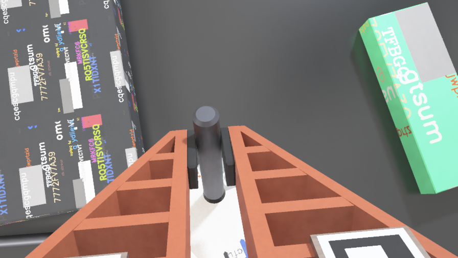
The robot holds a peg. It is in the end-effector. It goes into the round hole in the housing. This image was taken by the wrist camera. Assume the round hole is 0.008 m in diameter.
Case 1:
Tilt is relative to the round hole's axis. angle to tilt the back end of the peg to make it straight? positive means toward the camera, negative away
+3.4°
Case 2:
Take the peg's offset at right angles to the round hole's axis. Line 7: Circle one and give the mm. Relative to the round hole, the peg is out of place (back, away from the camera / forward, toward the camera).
Forward, toward the camera, 0.6 mm
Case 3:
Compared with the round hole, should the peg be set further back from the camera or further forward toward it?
Further back
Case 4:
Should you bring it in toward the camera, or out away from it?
Out away from it
